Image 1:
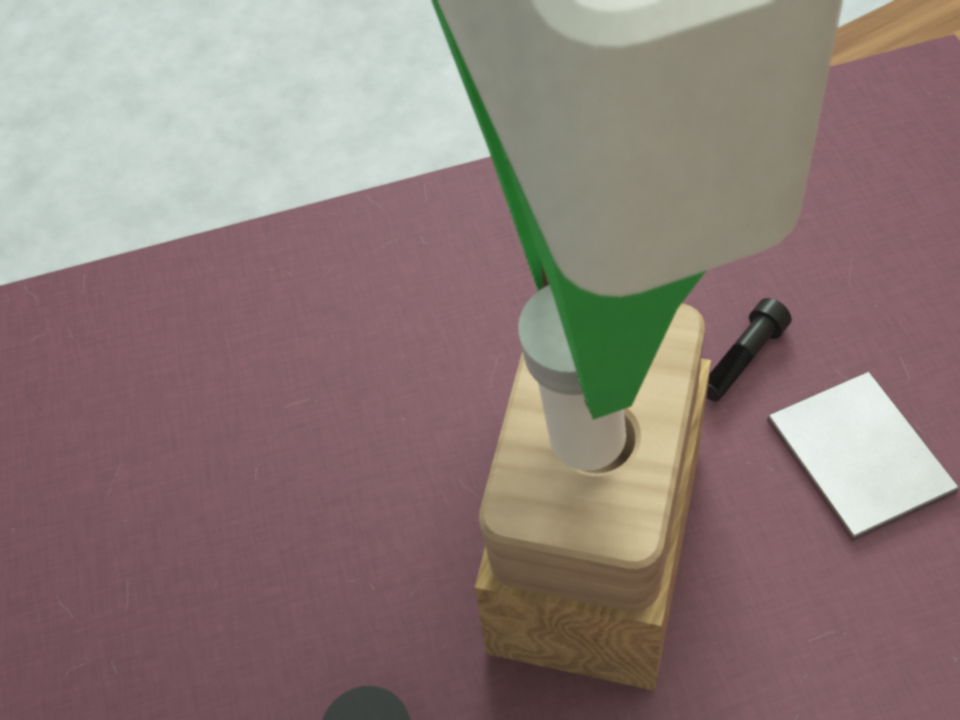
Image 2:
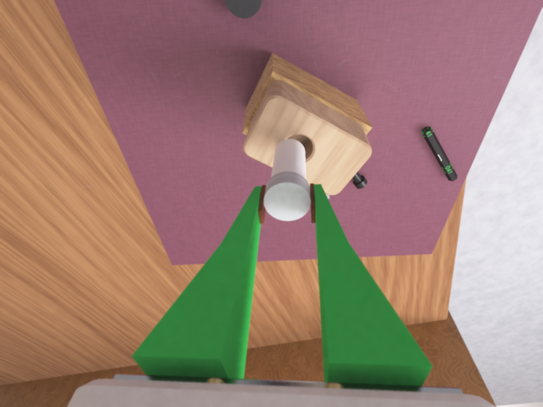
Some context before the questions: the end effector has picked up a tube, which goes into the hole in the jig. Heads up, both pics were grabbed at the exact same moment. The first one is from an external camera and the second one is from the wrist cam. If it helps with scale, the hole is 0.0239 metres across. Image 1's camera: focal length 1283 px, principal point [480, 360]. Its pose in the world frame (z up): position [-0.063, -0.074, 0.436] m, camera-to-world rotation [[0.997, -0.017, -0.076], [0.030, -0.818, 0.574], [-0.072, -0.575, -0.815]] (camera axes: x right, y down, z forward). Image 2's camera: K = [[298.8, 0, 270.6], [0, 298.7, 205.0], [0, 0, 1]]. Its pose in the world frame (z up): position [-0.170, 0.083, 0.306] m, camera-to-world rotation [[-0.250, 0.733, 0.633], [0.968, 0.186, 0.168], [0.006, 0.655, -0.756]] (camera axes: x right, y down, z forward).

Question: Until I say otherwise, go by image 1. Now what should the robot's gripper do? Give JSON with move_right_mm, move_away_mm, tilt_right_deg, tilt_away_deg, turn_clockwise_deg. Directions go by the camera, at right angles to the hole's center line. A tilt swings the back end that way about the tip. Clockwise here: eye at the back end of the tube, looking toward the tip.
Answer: {"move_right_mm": 2.7, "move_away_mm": 7.1, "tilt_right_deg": 2, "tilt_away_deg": 1, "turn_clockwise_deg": 0}
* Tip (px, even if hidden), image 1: [587, 437]
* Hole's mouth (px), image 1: [596, 435]
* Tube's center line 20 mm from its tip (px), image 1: [583, 406]
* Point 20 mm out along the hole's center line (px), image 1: [595, 405]
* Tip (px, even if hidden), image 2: [290, 152]
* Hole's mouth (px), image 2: [298, 149]
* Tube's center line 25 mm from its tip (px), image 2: [289, 168]
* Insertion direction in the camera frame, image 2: [0.07, -0.62, 0.78]
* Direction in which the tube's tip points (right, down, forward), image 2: [0.08, -0.59, 0.81]
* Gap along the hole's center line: 13 mm
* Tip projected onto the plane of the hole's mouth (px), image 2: [290, 144]
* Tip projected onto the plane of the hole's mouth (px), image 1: [588, 456]
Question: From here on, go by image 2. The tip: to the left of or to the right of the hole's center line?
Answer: Left
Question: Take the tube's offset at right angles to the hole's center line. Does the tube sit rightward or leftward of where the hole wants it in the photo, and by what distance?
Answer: Leftward, 6 mm
